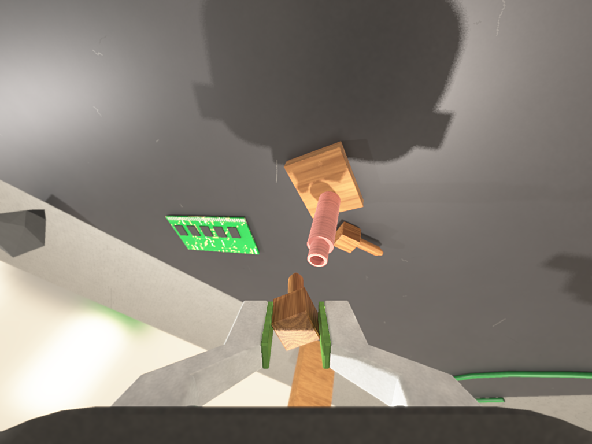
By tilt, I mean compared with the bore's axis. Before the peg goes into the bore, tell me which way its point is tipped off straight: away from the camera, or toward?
Away
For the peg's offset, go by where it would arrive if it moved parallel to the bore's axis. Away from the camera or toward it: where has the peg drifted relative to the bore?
Away from it
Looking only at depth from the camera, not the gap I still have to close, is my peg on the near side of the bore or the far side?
It's on the far side.
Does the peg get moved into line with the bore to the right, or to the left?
right
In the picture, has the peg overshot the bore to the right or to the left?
It has overshot to the left.
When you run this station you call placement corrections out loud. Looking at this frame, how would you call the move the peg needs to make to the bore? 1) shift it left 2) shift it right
2
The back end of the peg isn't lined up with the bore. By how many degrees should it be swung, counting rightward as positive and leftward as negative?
-9°
